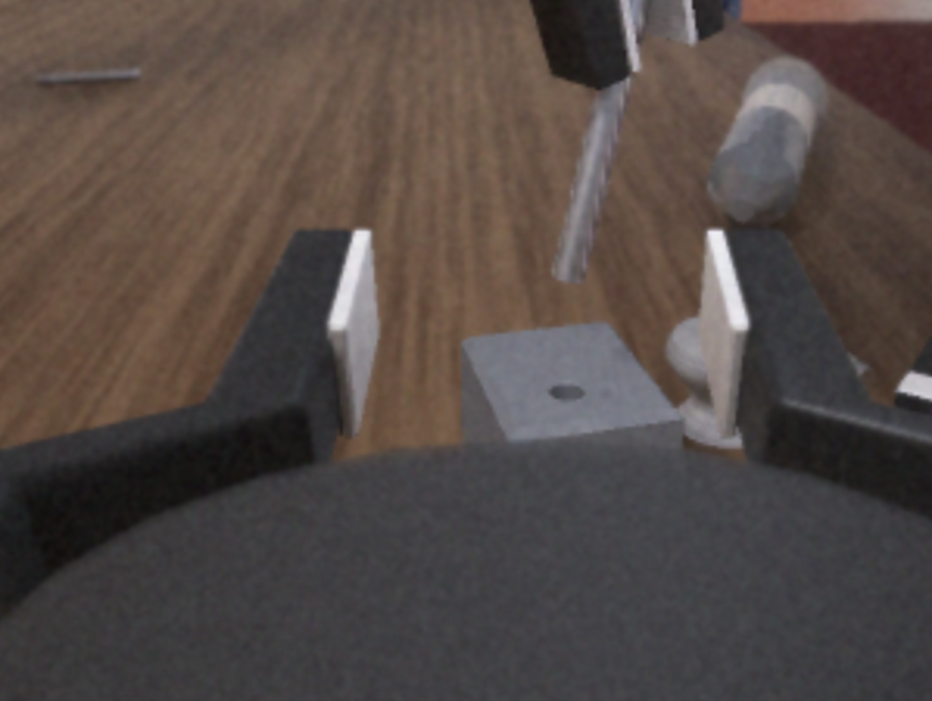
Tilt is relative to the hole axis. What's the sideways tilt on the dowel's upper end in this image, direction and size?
Right, 12°
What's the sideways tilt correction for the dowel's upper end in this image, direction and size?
Left, 12°
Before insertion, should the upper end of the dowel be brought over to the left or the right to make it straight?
left
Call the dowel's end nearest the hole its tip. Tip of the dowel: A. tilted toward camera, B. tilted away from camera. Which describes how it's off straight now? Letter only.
A
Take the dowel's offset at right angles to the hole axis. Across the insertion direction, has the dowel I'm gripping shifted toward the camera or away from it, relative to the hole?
It has shifted toward the camera.
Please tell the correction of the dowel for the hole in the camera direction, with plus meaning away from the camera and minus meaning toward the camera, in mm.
+1 mm
